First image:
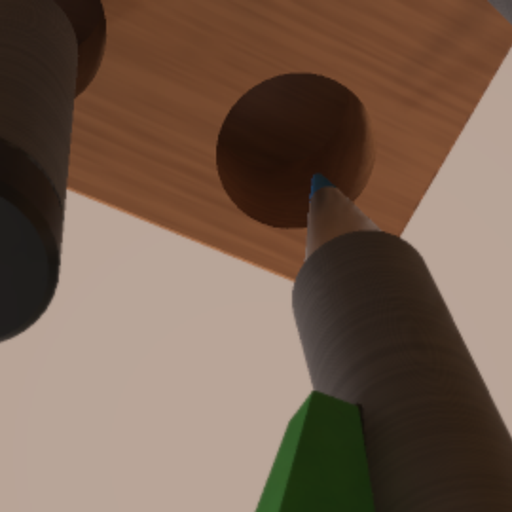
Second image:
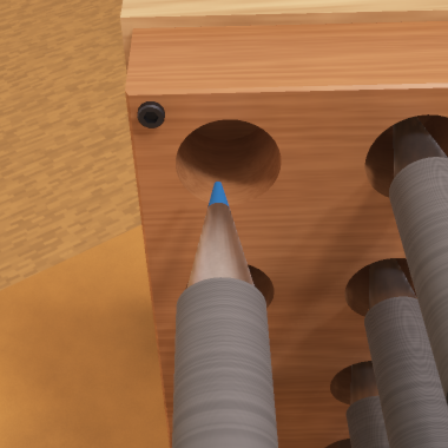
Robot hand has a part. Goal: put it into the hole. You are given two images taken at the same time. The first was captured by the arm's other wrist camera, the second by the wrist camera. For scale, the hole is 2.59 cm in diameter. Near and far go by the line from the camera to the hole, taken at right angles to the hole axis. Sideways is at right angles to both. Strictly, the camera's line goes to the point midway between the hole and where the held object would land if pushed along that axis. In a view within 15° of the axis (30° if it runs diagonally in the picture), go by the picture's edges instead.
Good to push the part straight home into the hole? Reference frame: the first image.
Yes. It's lined up and straight, so guide it straight in.
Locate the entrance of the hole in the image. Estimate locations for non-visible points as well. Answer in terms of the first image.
(296, 153)
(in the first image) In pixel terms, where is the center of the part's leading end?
(318, 178)
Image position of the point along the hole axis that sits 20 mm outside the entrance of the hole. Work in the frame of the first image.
(313, 203)
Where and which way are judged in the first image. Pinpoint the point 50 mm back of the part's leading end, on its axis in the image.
(376, 335)
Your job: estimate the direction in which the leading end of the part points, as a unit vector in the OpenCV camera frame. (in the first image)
[-0.10, -0.57, 0.81]
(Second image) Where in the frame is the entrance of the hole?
(228, 164)
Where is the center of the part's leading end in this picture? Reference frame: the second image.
(217, 184)
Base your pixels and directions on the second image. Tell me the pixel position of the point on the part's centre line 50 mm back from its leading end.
(222, 350)
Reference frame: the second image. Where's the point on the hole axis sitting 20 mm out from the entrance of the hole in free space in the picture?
(230, 218)
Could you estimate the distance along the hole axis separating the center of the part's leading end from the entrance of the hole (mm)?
8 mm
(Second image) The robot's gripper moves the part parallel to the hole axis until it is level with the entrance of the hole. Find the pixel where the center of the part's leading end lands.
(217, 164)
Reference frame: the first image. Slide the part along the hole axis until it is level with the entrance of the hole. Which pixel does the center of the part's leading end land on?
(311, 160)
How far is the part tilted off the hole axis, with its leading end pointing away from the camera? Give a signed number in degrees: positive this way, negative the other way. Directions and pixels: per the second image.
0.0
